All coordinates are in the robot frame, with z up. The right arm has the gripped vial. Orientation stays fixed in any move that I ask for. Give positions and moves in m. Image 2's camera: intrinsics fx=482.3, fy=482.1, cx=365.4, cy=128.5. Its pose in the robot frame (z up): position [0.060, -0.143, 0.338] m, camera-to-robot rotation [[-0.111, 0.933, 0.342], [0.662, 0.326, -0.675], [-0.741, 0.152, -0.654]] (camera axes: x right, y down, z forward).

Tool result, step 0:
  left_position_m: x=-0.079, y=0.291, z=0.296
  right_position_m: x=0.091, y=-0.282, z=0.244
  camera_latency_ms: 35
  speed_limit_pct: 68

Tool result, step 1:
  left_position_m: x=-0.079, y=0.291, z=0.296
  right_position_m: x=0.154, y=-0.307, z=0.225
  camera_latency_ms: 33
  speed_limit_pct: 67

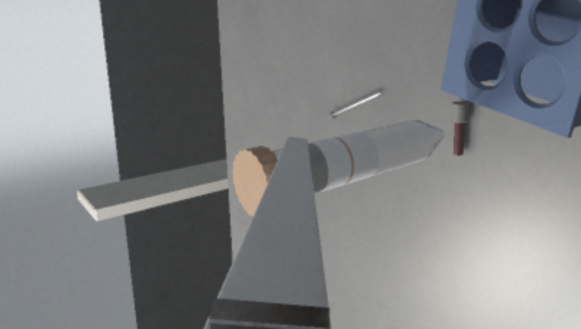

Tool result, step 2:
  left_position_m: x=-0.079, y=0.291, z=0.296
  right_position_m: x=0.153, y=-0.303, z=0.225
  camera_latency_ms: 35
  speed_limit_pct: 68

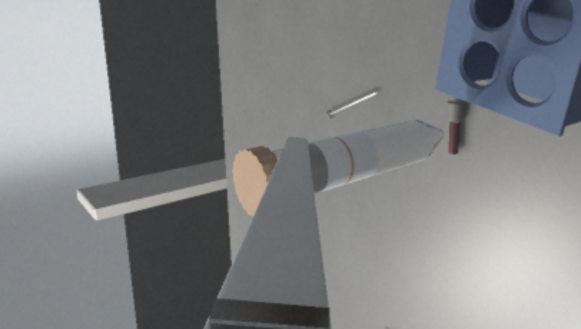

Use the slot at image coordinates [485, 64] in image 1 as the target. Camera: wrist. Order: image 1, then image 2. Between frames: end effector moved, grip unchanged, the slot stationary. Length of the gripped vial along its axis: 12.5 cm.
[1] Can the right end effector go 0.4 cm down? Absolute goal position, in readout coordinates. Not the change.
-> x=0.153, y=-0.303, z=0.221
